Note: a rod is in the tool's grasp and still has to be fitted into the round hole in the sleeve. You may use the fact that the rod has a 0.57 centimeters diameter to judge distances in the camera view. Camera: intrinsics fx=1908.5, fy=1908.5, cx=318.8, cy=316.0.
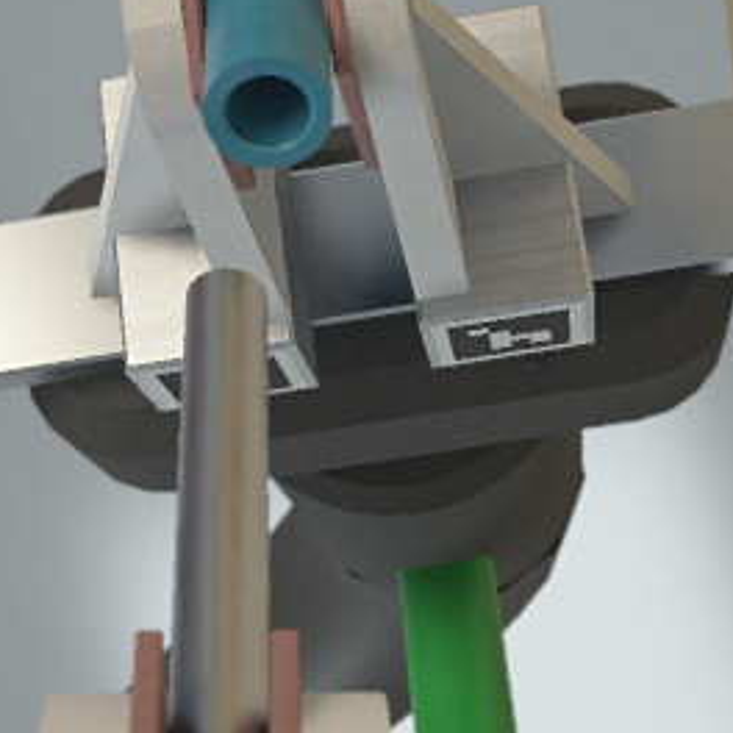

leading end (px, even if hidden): (226, 292)
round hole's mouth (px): (268, 113)
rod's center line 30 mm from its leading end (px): (220, 628)
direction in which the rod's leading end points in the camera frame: [-0.02, -0.66, 0.75]
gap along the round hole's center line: 0.0104 m
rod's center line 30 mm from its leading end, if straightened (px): (219, 610)
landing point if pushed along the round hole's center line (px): (228, 207)
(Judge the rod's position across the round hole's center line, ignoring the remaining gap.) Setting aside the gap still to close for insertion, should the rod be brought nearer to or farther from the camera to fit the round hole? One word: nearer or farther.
nearer
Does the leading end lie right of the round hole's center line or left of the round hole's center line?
left
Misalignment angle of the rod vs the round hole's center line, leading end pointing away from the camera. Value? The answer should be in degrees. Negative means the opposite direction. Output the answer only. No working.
-3
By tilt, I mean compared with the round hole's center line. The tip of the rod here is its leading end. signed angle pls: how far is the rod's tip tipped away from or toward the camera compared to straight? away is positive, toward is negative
-3°
